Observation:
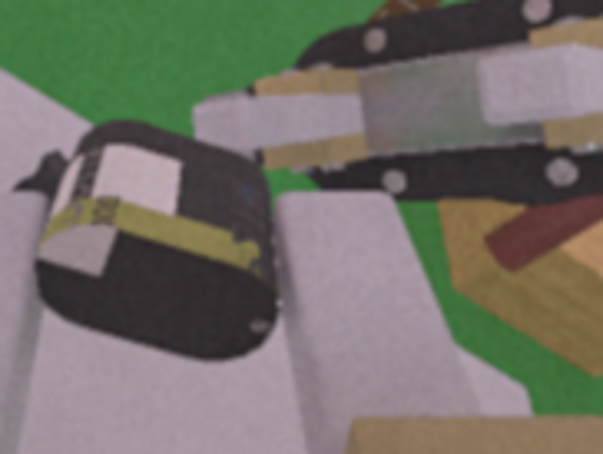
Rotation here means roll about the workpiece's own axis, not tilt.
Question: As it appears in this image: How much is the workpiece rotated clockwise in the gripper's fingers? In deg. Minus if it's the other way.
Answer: +18
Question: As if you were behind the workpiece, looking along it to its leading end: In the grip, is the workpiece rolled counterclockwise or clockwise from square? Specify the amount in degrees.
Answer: Clockwise, 18°
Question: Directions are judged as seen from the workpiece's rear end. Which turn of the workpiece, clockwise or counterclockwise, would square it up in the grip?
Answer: Counterclockwise
